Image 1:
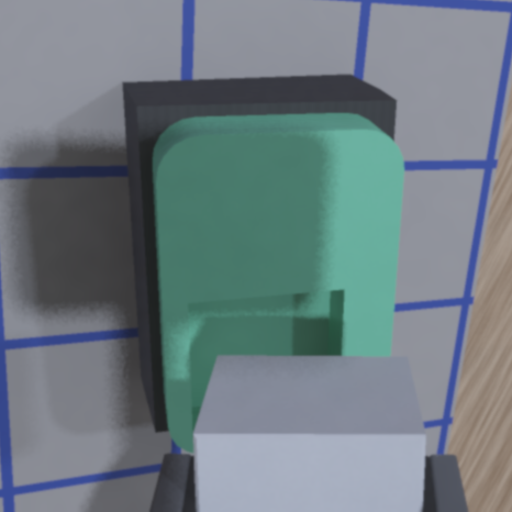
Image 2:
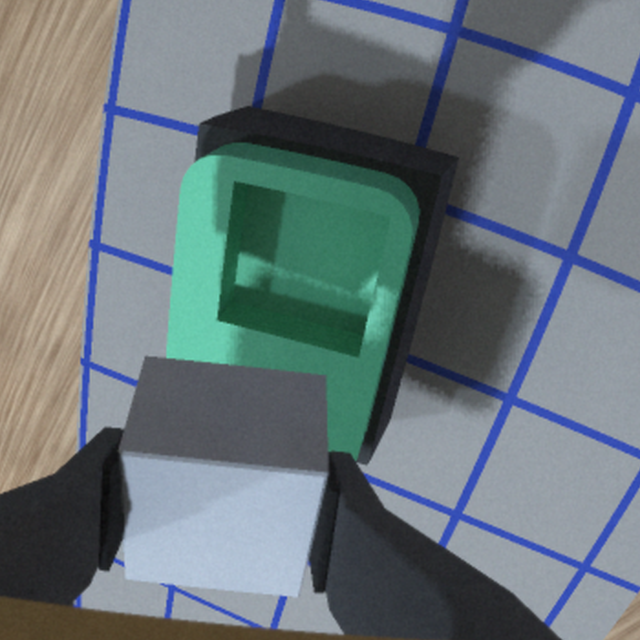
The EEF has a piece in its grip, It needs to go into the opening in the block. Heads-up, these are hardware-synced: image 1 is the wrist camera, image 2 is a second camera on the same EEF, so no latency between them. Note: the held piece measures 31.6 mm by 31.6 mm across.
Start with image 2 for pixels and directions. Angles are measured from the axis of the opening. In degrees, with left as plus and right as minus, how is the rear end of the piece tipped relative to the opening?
-13.5°

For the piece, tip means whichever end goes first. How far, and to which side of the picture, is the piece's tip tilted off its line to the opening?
13.5° to the left

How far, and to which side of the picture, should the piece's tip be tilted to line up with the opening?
13.5° to the right

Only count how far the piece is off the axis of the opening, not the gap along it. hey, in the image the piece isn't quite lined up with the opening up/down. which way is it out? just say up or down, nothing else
down

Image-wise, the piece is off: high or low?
Low

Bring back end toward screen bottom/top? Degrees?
Toward screen top, 8.2°

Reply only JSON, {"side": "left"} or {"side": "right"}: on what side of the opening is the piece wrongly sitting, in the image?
{"side": "left"}

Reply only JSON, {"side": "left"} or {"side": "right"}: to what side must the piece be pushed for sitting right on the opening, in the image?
{"side": "right"}

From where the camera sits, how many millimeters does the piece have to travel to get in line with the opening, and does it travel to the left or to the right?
1.2 mm, to the right
